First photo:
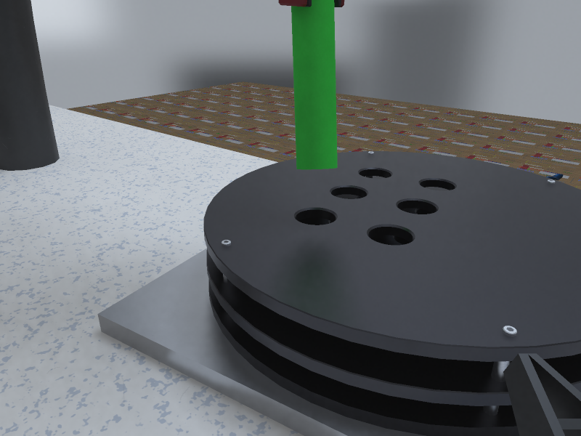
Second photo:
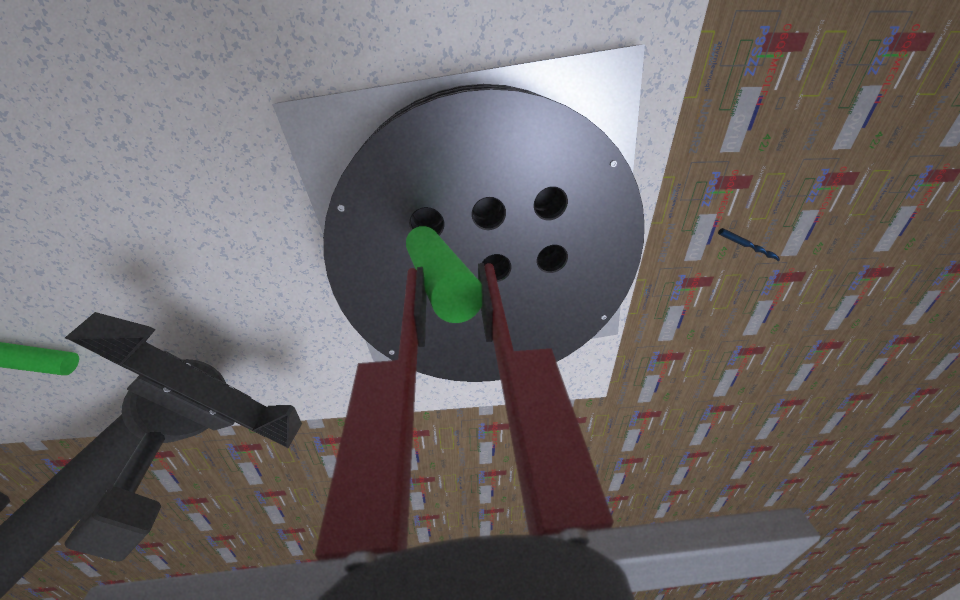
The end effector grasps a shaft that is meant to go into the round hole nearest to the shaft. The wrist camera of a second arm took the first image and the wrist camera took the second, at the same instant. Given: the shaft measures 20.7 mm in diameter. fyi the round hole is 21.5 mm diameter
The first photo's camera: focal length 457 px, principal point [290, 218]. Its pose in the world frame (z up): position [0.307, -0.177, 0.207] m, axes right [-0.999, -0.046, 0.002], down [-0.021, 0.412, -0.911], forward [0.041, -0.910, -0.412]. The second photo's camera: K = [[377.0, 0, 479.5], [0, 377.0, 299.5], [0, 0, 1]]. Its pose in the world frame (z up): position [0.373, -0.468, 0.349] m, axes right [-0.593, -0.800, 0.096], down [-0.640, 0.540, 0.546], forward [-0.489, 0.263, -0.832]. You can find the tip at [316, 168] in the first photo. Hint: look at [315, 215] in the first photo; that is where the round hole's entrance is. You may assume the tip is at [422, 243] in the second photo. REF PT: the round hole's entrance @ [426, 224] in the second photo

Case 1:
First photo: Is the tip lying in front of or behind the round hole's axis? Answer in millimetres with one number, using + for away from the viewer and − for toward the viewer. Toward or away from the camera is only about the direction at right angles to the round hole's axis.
-2
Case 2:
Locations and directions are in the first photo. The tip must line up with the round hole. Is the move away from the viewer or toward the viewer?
Away
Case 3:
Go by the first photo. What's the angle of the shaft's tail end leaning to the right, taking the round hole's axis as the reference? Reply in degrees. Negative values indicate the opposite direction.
-3
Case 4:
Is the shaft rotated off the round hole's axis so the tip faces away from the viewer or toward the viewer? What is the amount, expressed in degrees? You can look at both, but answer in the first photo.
15° toward
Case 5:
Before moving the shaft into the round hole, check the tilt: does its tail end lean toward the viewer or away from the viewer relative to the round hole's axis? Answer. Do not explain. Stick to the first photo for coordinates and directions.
Away
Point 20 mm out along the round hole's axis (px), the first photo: [316, 180]
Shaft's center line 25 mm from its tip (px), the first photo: [315, 117]
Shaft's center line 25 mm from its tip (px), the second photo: [429, 253]
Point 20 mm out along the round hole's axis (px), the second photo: [426, 236]
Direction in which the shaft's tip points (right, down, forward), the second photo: [-0.28, -0.35, 0.89]
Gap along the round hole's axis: 27 mm
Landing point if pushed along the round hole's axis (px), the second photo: [424, 226]
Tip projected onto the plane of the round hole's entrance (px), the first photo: [315, 217]
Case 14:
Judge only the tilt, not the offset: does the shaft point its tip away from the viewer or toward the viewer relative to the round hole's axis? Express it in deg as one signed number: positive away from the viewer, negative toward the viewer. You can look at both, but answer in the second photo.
13
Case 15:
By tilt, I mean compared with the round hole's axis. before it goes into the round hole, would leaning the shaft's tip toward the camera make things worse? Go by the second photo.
no
